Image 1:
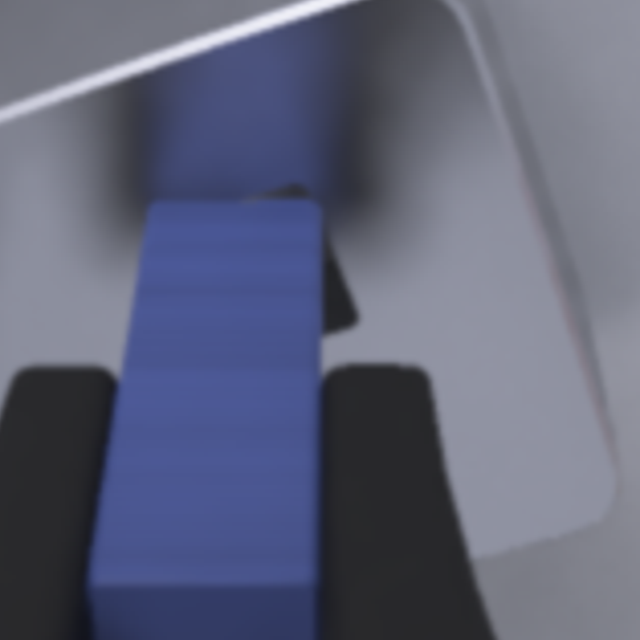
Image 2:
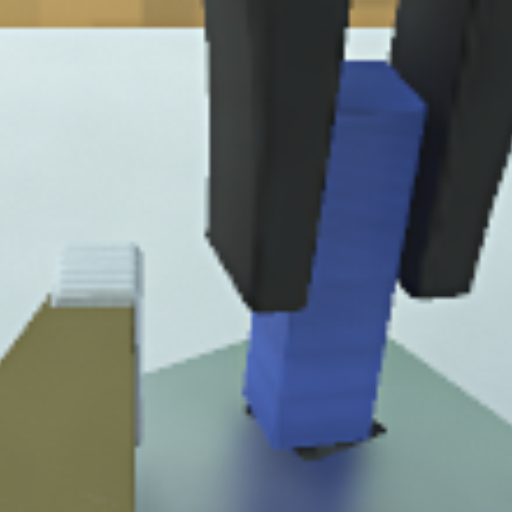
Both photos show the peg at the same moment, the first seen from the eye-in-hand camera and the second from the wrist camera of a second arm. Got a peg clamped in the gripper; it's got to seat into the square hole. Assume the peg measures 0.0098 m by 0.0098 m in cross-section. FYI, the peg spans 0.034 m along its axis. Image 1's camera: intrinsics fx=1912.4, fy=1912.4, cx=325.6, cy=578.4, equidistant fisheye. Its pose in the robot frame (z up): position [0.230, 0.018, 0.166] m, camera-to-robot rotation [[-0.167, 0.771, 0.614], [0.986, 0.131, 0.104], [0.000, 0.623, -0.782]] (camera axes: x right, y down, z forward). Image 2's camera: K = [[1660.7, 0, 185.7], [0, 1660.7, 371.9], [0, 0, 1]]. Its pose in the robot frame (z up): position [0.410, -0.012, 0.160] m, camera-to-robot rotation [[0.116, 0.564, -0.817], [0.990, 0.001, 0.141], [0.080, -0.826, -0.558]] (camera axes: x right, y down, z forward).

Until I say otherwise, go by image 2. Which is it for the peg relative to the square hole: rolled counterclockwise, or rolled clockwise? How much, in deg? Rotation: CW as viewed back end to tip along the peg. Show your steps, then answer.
Across its tip, its midline runs from (256, 421) to (352, 411)
Matched to the square hole, that would run from (264, 431) to (343, 401)
So it's rolled about 20° clockwise
Answer: clockwise, 20°

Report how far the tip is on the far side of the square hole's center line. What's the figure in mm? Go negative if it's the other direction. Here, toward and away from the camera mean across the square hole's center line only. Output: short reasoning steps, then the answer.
Image 2: tip at (304, 416), square hole at (315, 419)
Image 1: tip at (236, 274), square hole at (252, 280)
Let g be the gap along the axis, d the offset away from image 2's camera, and s the offset to the right in image 2
s ≈ -1.0 mm
In image 2 it looks 0.2 mm out along the axis: 0.82 g + 0.57 d = 0.2
In image 1 it looks -0.3 mm out along the axis: 0.49 g - 0.81 d + 0.3 s = -0.3
Solving: g = 0.2 mm, d = 0.1 mm
Answer: 0.1

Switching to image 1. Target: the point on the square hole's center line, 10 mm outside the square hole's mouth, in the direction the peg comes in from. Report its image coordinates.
(246, 372)

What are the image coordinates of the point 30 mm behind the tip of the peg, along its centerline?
(211, 605)

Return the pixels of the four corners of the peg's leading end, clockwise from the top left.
(147, 199), (321, 198), (321, 346), (155, 346)

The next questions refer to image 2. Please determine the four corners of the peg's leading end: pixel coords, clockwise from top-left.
(240, 392), (334, 382), (371, 441), (272, 452)

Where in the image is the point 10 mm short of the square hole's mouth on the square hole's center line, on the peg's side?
(328, 331)

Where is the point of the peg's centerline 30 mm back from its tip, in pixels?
(347, 131)

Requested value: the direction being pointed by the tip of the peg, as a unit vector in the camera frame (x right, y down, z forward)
[-0.08, 0.83, 0.56]

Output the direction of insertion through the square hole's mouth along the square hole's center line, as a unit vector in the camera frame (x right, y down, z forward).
[-0.08, 0.83, 0.56]

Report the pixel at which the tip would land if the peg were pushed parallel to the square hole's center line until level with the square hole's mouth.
(304, 417)

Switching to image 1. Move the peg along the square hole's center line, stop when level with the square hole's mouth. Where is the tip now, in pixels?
(236, 272)
